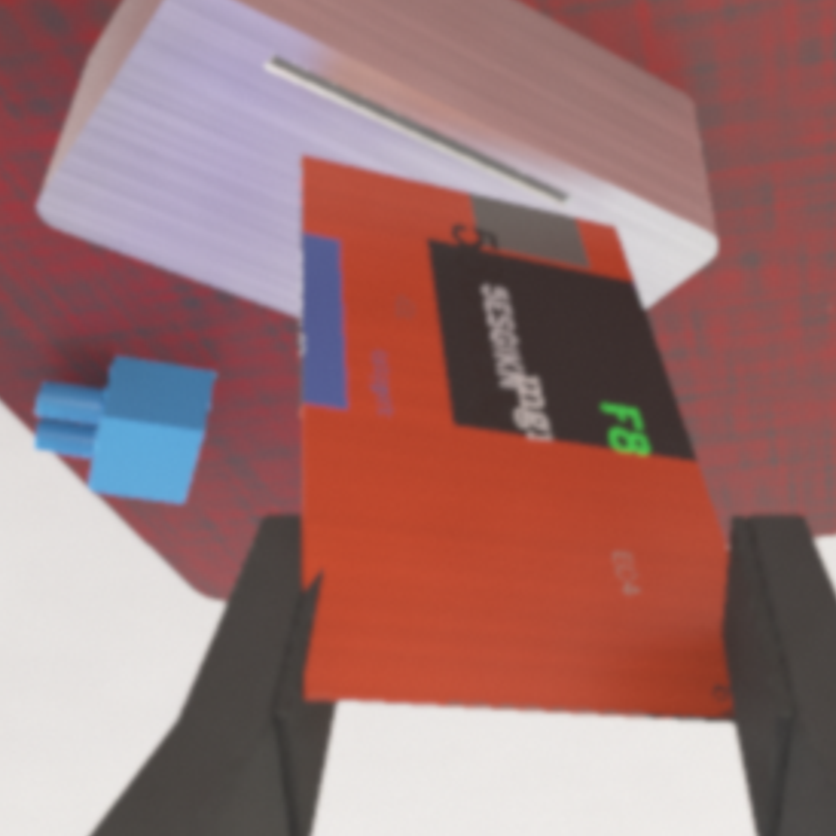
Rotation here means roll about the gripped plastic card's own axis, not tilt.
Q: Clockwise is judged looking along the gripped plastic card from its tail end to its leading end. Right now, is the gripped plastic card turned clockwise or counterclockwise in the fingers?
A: Clockwise
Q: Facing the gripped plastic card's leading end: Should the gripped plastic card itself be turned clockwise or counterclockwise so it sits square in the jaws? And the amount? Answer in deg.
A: Clockwise, 23 deg
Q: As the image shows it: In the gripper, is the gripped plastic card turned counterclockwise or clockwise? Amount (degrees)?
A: Clockwise, 23 deg
